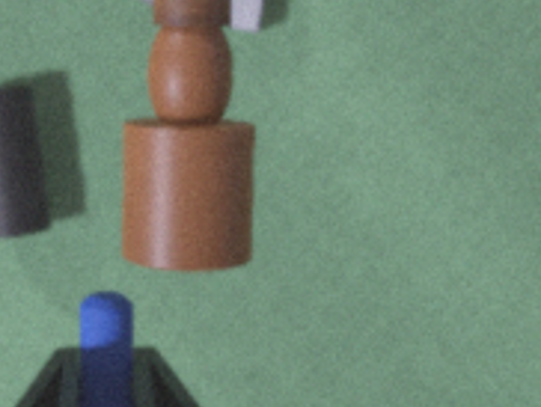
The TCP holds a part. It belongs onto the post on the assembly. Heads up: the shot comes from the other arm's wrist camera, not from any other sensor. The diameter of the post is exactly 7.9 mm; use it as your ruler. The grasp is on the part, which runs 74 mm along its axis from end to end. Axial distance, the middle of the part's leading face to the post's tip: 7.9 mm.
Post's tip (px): [107, 295]
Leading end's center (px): [186, 257]
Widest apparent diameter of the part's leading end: 130 px
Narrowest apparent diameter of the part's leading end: 27 px
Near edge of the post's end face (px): [106, 299]
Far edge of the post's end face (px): [107, 291]
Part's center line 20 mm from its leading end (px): [189, 116]
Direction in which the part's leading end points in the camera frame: [-0.02, 1.00, 0.07]
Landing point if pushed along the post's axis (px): [185, 312]
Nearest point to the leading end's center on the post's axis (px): [107, 242]

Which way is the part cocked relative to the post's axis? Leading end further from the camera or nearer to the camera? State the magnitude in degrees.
0°

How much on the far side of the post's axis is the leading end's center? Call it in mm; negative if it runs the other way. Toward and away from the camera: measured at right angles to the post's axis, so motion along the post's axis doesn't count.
-10

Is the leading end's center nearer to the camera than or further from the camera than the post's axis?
Nearer

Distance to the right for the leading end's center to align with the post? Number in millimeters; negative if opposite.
-11

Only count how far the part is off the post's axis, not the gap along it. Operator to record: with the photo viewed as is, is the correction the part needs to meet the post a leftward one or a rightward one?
Leftward
